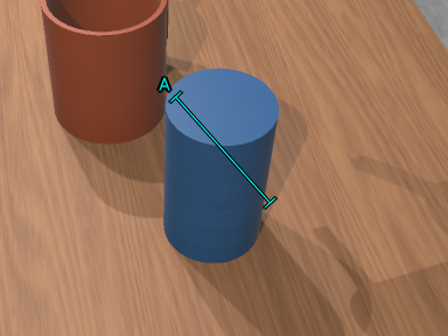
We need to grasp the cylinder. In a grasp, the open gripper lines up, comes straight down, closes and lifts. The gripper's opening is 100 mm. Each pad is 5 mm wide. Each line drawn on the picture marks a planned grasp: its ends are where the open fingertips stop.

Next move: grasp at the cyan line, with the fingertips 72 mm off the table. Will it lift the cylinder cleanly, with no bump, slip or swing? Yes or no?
Yes
